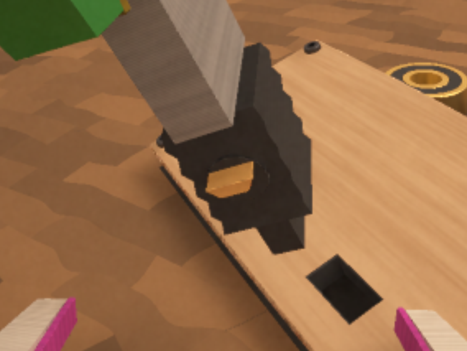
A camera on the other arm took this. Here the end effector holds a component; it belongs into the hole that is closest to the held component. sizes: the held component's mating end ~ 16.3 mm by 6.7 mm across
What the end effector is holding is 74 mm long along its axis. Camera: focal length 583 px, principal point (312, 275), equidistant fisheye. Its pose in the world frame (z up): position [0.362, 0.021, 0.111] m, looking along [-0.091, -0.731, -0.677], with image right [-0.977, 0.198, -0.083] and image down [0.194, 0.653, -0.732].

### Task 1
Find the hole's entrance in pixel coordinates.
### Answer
(343, 287)

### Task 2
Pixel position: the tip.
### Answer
(290, 222)

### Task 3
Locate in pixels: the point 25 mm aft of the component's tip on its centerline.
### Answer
(241, 136)

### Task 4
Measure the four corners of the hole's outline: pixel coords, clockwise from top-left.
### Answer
(307, 276), (336, 255), (381, 299), (349, 322)

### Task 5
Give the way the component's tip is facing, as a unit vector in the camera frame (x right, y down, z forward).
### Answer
[0.32, 0.55, 0.77]

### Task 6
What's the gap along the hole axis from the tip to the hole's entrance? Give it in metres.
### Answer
0.0239 m

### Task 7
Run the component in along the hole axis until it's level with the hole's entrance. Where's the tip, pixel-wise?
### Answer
(323, 289)

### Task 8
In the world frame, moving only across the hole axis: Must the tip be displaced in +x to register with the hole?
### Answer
No

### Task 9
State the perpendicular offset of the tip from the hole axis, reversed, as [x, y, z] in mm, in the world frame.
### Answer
[-4.4, 1.6, 1.0]

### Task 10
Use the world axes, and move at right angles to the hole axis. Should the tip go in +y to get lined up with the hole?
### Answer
Yes

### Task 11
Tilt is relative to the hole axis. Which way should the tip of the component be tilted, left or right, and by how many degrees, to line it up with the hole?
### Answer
Left, 2 degrees

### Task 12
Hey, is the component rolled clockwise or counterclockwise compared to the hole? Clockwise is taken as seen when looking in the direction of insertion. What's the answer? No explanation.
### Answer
Clockwise

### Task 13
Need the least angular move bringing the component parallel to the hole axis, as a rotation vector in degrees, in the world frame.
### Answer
[3, -2, -1]

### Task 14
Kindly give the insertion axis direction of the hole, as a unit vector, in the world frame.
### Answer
[-0.24, -0.09, -0.97]

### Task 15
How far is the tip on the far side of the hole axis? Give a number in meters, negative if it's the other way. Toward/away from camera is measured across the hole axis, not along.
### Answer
0.0020

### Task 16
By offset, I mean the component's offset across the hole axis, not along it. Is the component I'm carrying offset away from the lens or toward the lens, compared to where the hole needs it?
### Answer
It's offset away from the lens.

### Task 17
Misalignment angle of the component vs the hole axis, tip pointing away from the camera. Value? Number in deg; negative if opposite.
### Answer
3

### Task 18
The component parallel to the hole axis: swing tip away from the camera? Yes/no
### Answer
No

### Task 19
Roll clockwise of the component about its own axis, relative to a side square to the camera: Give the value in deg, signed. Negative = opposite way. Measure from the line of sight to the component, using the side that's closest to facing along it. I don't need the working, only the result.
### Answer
23
